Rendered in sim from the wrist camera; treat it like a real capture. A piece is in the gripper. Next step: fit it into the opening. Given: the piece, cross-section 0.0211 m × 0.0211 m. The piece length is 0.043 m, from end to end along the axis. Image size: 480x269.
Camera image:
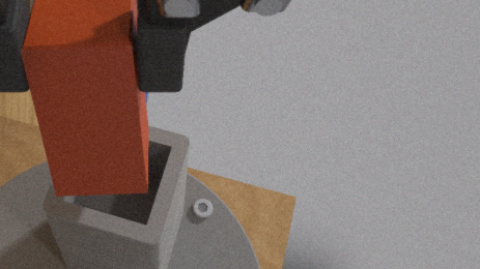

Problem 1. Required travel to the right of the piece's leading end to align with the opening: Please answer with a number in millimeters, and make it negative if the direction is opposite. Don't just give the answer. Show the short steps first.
Tip at (104, 162), opening at (117, 172)
Gap along the axis ≈ 12.5 mm
Pushed straight in, it lands at (108, 183)
Its miss has a component of 11.1 px to the left
Scale that way ≈ 3.88 px/mm
Offset = 11.1 / 3.88 = 2.9 mm
Final answer: 2.9
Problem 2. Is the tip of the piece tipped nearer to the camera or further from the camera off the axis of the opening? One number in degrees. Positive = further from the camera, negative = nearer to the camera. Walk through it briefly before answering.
If it were straight, the piece would be seen about 25° from end-on
It's seen about 44° from end-on
Its back end leans 44 - 25 = 19° further from the camera, so its tip points nearer to the camera
Final answer: -19
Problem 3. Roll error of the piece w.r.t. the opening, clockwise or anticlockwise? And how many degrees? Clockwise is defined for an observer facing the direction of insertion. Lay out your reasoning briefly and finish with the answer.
Across its tip, its midline runs from (64, 164) to (146, 160)
Matched to the opening, that would run from (67, 155) to (144, 170)
So it's rolled about 17° anticlockwise
Final answer: anticlockwise, 17°
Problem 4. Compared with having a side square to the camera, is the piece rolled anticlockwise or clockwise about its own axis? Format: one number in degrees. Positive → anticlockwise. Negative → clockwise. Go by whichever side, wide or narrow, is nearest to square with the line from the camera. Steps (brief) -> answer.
Across its tip, its midline runs from (64, 164) to (146, 160)
Square to the camera, that would run from (63, 169) to (145, 155)
So it's rolled about 10° clockwise
Final answer: -10
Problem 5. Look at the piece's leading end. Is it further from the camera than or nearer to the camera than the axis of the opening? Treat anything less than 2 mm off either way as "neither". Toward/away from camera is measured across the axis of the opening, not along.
nearer
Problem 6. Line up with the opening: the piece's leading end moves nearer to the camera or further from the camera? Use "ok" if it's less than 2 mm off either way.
further
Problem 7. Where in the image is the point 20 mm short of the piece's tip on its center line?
(94, 100)
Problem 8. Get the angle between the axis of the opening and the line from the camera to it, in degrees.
24°
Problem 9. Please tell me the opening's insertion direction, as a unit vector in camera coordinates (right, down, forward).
[0.02, 0.54, 0.84]
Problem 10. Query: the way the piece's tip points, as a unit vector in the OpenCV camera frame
[0.07, 0.77, 0.64]
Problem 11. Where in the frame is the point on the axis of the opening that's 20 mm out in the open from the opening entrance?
(113, 137)
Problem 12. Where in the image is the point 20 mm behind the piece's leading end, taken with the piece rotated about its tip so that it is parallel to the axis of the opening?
(98, 123)
